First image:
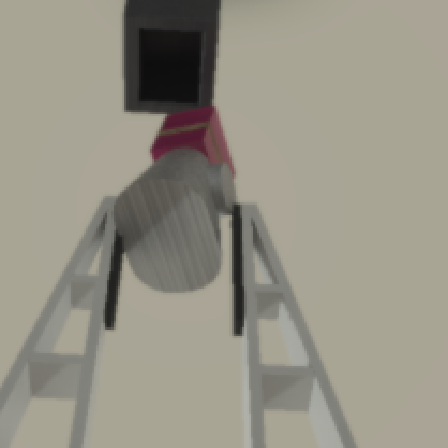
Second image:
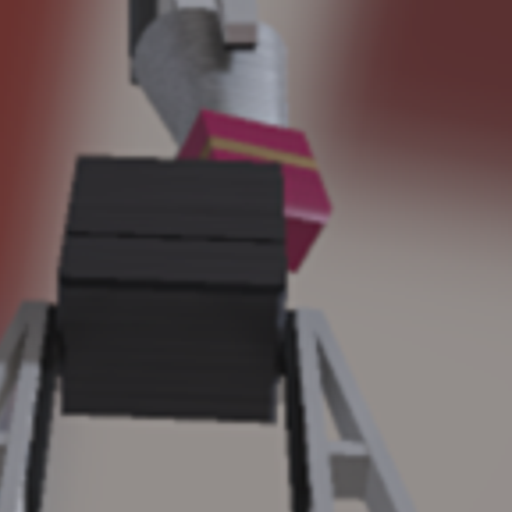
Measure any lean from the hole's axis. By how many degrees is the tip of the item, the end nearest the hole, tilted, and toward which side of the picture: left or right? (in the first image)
8° to the right
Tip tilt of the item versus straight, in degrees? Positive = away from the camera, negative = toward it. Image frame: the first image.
+12°
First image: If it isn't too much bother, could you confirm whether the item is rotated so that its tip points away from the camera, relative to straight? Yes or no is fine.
Yes
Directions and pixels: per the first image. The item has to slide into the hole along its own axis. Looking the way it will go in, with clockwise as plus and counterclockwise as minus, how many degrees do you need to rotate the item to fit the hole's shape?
+20°
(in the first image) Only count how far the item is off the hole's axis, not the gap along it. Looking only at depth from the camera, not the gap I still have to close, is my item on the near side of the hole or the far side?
It's on the far side.
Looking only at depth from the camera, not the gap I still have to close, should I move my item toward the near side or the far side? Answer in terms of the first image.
Toward the near side.
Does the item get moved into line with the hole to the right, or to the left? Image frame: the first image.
left
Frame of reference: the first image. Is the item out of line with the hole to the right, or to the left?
right
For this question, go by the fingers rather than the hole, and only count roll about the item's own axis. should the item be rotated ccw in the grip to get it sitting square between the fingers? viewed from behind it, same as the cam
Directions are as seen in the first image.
no
